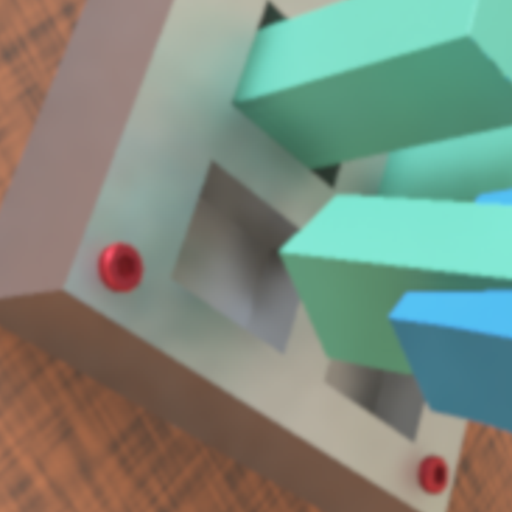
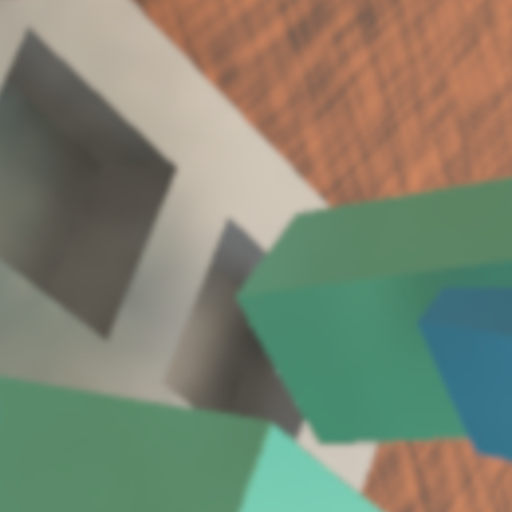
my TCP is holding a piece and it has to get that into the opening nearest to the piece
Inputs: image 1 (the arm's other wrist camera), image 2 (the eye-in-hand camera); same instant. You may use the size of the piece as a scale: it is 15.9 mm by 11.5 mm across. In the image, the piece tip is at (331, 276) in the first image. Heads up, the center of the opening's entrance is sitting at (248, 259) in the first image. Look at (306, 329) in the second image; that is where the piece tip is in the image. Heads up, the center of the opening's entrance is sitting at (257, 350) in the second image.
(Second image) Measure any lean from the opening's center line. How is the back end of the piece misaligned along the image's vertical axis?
Tilted up
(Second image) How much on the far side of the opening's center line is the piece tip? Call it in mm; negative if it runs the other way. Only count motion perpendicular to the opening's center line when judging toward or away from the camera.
-5.3
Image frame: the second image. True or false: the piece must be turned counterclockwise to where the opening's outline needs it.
True
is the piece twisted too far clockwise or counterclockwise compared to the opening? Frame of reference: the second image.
clockwise
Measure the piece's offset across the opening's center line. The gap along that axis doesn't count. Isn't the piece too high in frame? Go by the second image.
Yes
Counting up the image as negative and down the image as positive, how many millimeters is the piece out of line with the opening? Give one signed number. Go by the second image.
-2.4 mm
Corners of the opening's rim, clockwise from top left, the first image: (211, 159), (317, 242), (284, 355), (170, 278)
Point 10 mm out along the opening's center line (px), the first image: (308, 250)
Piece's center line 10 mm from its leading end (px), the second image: (408, 318)
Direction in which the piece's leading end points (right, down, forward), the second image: [-0.74, 0.10, 0.66]
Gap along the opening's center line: 8.8 mm
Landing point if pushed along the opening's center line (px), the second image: (224, 319)
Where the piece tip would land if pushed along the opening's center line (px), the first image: (278, 282)
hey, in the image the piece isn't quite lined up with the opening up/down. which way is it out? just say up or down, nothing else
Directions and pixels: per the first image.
down
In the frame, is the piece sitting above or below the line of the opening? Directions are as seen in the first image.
Below
